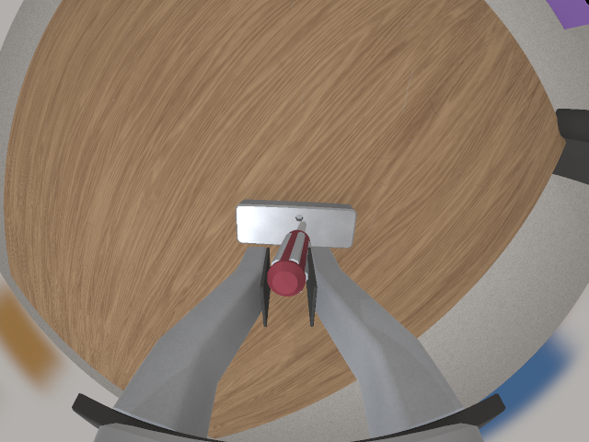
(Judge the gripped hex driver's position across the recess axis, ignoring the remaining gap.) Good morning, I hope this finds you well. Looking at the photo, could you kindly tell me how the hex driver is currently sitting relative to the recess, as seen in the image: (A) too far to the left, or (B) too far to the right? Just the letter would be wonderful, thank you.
B
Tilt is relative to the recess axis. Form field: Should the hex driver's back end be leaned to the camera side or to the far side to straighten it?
The back end should be leaned 7° to the far side.
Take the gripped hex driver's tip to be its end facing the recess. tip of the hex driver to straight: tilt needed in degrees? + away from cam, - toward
-7°
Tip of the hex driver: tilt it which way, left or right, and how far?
4° to the left
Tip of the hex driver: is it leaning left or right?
Right.
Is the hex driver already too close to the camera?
No
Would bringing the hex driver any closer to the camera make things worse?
No
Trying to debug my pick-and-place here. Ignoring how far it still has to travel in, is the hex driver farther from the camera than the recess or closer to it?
Farther
